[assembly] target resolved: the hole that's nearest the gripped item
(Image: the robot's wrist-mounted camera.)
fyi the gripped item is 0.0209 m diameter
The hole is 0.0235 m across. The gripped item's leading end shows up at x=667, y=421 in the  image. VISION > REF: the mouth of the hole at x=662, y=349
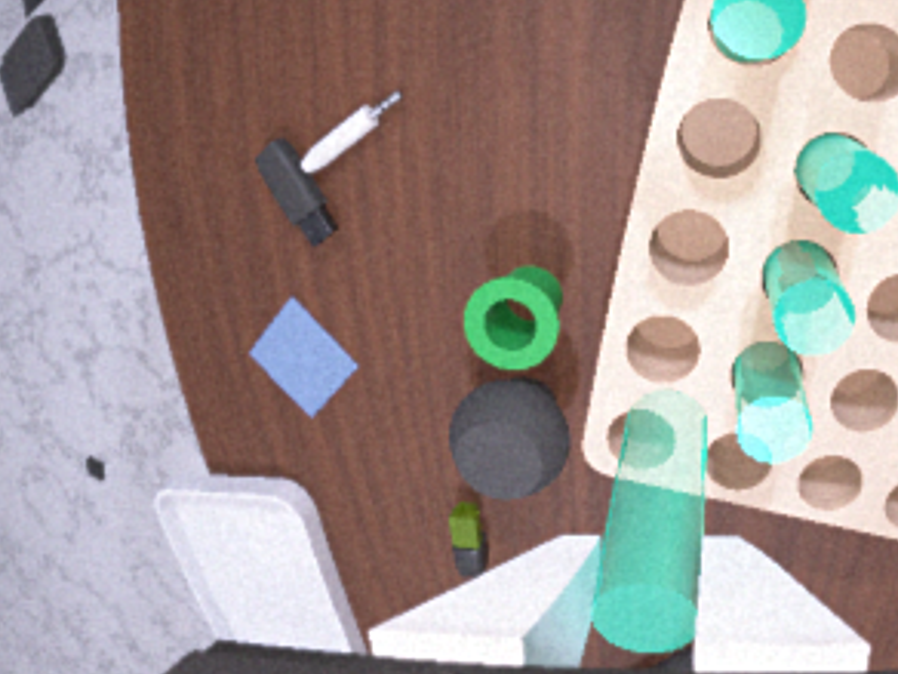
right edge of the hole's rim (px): x=700, y=355
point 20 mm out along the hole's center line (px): x=658, y=376
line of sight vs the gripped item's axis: 35 deg
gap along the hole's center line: 42.7 mm
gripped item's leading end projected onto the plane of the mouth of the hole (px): x=676, y=355
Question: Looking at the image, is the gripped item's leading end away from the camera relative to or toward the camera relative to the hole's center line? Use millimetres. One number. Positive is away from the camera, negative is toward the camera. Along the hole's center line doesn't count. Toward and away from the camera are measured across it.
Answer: 1.2
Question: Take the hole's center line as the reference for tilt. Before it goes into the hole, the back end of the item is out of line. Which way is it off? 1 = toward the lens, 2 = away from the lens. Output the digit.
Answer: 2
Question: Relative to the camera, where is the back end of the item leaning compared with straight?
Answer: Away from the camera
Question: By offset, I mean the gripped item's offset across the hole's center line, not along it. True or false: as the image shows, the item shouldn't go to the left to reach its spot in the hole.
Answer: False
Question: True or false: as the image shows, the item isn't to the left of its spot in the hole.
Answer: True
